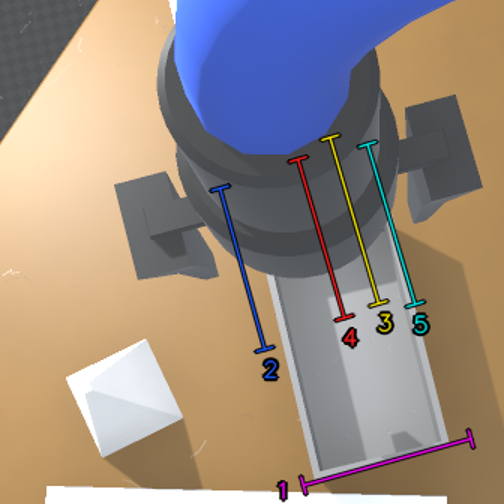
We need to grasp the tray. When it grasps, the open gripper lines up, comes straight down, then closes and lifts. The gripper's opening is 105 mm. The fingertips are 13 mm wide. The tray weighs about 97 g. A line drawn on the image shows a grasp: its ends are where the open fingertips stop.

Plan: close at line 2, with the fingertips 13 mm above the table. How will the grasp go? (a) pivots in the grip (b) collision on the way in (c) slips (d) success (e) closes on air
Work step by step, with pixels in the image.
Open fingertips: [220, 188] and [264, 349]
Way in: clear.
Between the pads: nothing. They close 7 mm to the side of it.
Answer: e
